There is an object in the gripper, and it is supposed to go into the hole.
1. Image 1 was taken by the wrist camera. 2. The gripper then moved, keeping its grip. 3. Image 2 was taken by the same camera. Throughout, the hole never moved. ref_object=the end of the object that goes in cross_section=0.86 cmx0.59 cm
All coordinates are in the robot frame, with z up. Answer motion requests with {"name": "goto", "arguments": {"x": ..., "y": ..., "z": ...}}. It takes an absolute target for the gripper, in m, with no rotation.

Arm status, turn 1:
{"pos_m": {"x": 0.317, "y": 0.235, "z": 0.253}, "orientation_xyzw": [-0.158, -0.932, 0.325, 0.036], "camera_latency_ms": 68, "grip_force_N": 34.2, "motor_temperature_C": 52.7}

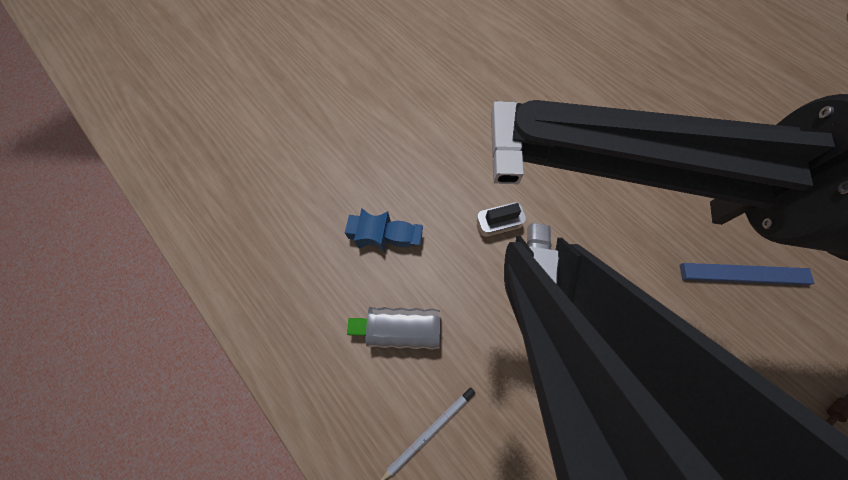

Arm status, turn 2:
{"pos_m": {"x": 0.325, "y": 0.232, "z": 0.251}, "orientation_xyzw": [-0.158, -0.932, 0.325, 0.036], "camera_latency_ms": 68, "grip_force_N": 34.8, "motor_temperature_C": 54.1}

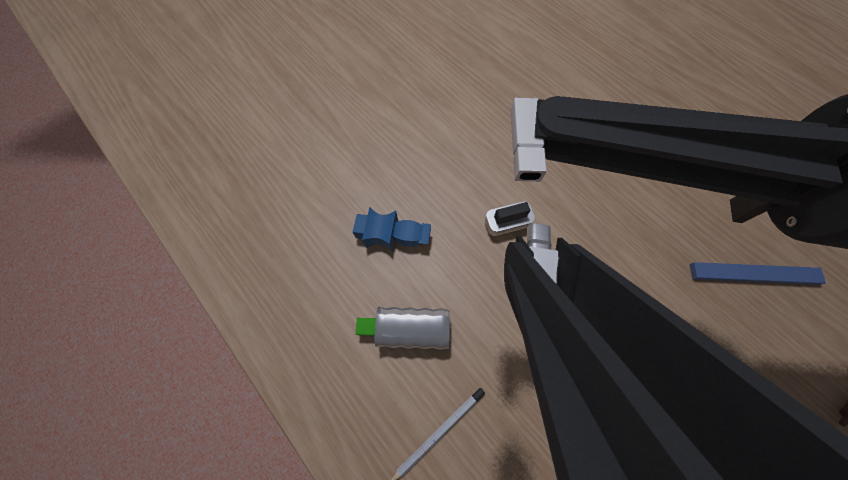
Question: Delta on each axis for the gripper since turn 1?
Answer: {"x": 0.008, "y": -0.003, "z": -0.002}
